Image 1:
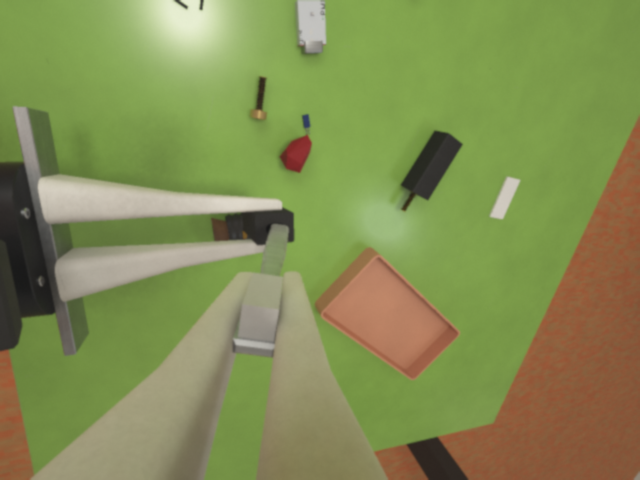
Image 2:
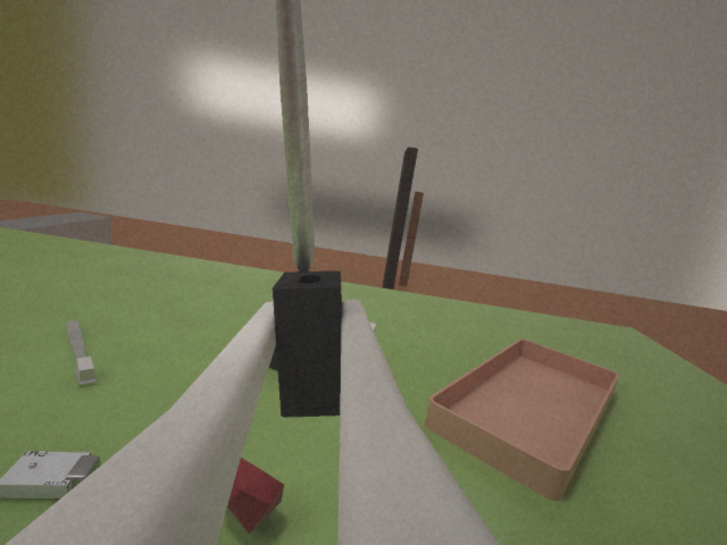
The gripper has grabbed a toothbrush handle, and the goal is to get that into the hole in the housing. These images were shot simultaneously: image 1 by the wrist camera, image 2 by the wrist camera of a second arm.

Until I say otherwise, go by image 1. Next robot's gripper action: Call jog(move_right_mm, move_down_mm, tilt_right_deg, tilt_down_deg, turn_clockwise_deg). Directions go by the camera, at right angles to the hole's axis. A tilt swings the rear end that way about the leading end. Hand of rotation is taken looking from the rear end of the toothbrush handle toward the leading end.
jog(-2.2, 1.4, 20, -1, -10)
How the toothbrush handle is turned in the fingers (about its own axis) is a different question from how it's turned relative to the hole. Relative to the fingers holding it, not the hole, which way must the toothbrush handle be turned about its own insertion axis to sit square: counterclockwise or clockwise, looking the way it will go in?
Counterclockwise
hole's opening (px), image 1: (275, 228)
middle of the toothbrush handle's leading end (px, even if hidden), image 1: (280, 227)
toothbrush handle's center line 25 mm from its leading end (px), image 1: (277, 238)
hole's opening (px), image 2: (309, 278)
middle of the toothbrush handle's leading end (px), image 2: (305, 267)
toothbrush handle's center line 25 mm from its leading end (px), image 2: (300, 189)
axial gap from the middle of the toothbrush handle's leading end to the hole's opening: 3.0 mm
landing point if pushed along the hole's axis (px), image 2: (305, 277)
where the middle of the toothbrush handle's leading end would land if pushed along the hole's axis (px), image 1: (278, 226)
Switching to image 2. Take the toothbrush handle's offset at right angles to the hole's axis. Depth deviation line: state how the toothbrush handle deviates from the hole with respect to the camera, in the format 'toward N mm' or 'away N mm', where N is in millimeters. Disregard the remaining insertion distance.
away 2.3 mm
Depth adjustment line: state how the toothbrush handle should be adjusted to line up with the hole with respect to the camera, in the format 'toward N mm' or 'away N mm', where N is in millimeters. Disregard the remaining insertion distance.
toward 2.3 mm
